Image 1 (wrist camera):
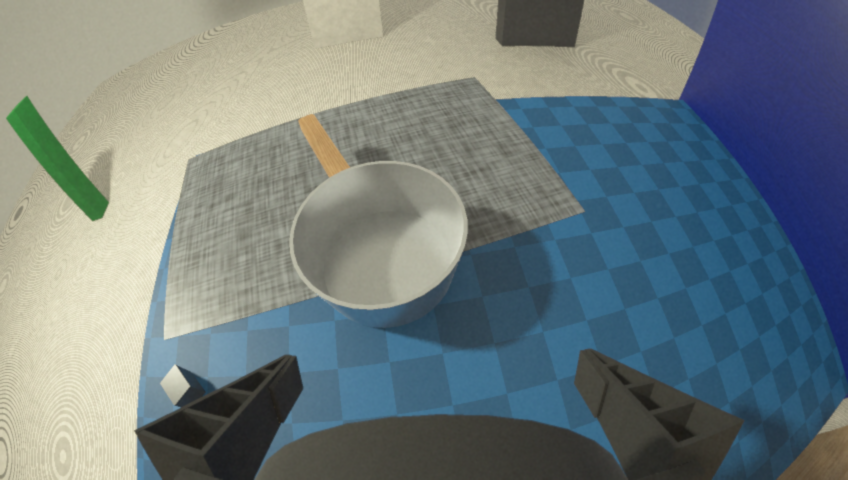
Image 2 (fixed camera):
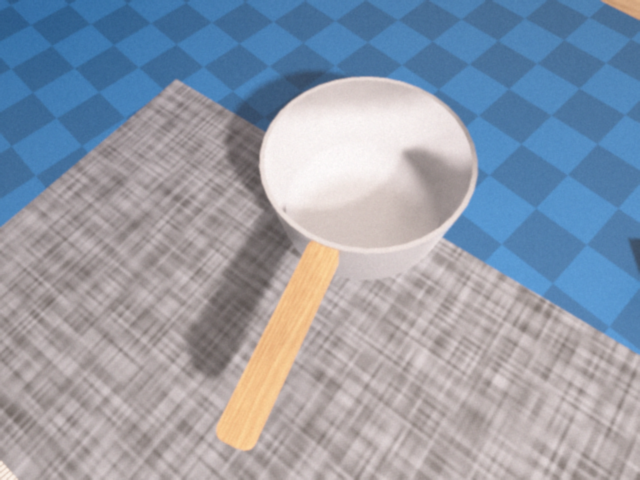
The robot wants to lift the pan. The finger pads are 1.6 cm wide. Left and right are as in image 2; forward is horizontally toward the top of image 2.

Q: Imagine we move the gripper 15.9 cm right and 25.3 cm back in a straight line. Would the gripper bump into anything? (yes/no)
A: no
